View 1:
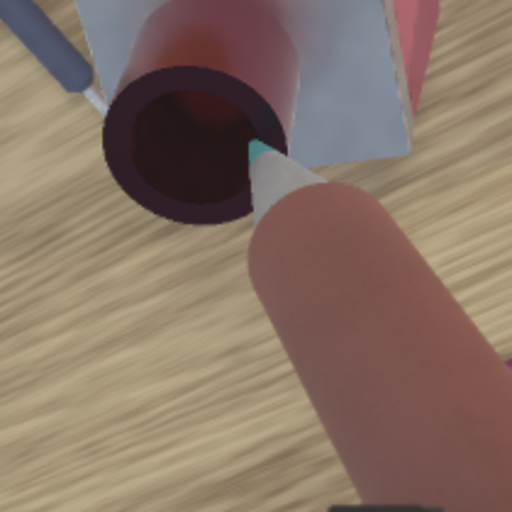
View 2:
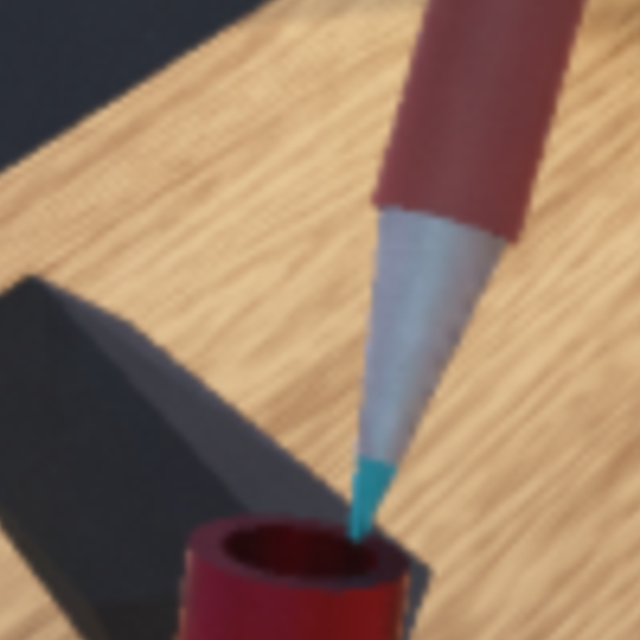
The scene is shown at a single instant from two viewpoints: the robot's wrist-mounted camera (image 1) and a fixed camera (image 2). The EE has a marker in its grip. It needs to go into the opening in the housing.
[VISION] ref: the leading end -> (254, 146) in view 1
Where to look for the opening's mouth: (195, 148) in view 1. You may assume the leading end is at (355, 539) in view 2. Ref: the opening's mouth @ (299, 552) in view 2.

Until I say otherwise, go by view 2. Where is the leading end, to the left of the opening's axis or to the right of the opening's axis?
Right

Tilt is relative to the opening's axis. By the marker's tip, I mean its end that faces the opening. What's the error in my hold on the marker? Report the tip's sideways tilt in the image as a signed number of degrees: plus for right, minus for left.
-8.6°

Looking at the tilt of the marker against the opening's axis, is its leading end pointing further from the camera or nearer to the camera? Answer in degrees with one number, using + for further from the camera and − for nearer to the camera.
-19.2

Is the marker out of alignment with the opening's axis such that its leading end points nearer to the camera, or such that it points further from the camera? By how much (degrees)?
19.2° nearer

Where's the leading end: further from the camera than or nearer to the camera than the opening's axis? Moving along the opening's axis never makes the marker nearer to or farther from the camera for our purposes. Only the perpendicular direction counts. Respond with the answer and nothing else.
Further

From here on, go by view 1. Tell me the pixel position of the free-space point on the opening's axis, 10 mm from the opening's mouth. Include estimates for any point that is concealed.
(185, 185)

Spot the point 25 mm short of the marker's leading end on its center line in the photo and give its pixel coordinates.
(295, 210)

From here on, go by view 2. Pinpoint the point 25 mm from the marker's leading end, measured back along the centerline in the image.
(411, 339)

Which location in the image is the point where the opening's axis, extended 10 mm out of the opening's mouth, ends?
(309, 472)

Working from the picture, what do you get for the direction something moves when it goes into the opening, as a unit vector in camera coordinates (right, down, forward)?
[-0.11, 0.94, 0.33]

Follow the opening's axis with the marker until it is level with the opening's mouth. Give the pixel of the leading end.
(355, 543)

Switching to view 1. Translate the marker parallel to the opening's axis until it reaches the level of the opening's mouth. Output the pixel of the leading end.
(255, 144)

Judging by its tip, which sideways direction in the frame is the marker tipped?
Left

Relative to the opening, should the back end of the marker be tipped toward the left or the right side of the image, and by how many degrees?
Toward the left side, 15.1 degrees

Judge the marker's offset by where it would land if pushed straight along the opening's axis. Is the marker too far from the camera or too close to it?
Too close to the camera, by 3 mm.
